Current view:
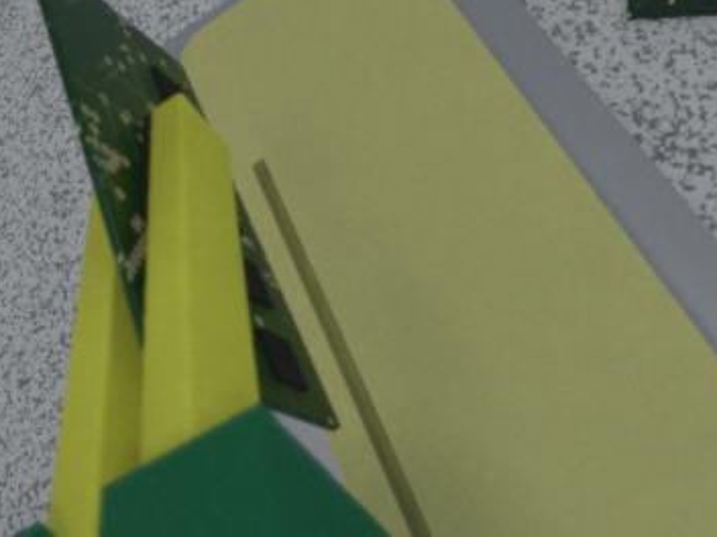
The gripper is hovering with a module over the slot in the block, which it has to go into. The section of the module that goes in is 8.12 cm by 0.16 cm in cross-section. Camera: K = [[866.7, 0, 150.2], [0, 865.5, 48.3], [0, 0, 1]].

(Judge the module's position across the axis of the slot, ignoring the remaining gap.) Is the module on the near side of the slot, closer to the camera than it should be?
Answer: No

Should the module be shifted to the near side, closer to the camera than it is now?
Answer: Yes

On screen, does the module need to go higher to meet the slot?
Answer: No
